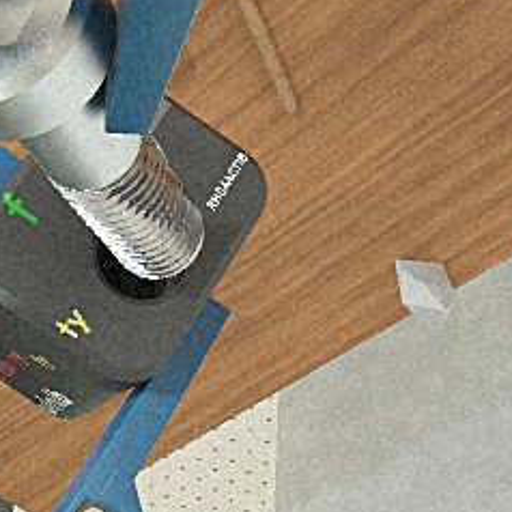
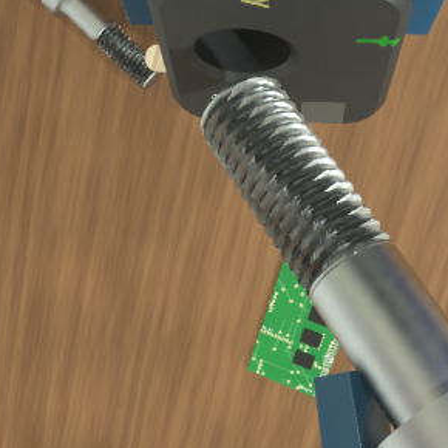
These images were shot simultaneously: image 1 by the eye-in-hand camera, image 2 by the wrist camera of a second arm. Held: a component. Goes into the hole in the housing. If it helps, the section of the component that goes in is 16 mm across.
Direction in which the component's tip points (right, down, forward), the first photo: [0.39, 0.25, 0.89]
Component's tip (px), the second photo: (239, 108)
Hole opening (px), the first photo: (144, 252)
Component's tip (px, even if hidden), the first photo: (160, 237)
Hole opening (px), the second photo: (242, 57)

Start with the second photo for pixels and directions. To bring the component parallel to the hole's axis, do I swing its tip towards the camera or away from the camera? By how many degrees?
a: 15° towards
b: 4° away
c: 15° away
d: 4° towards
a

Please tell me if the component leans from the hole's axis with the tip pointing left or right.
Left

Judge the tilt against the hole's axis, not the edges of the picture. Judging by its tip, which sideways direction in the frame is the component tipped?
Left
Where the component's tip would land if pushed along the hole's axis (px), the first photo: (145, 252)
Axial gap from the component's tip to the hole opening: 9 mm
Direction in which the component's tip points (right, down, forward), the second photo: [-0.50, -0.77, 0.39]
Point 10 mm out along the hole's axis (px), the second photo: (240, 111)
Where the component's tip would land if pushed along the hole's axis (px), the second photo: (241, 58)
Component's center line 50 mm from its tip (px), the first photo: (54, 92)

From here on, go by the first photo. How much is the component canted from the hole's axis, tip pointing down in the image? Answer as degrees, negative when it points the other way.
7

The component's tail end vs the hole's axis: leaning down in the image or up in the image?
Up

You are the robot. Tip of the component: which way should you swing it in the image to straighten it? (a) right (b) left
b

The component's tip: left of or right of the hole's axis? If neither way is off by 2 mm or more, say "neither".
neither
